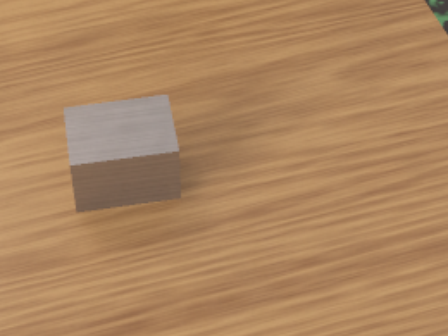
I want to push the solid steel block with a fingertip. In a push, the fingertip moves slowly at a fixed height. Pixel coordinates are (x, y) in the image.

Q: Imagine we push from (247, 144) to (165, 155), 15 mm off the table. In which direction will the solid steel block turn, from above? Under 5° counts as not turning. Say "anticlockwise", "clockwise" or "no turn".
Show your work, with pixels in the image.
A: In the image, it goes mostly left.
The center of mass is at (122, 153). Projected to the push's height, it's at (121, 142).
The push's line passes below the center of mass.
Pushing left, below the center of mass, turns it clockwise.
Answer: clockwise
